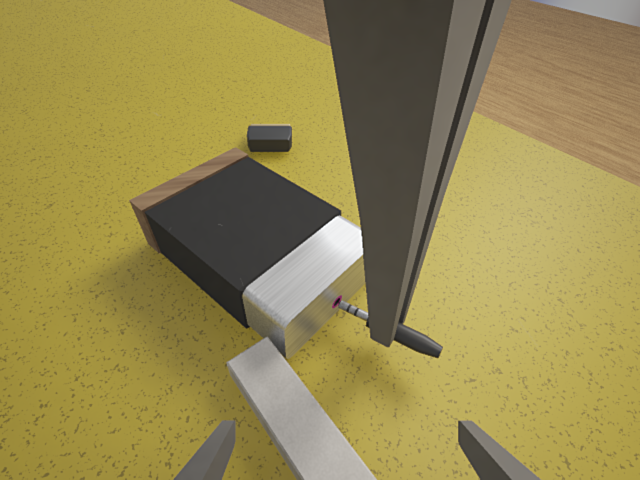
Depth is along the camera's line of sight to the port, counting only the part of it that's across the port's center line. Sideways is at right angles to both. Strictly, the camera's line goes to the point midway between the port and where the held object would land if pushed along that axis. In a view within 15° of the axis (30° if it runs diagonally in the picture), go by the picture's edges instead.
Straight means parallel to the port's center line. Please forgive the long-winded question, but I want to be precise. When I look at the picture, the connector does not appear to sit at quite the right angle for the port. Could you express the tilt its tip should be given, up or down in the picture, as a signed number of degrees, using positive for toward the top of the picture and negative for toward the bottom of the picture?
+9°
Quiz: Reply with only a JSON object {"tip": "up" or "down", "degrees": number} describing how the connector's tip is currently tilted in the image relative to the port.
{"tip": "down", "degrees": 9}
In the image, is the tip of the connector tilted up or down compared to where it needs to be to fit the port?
down
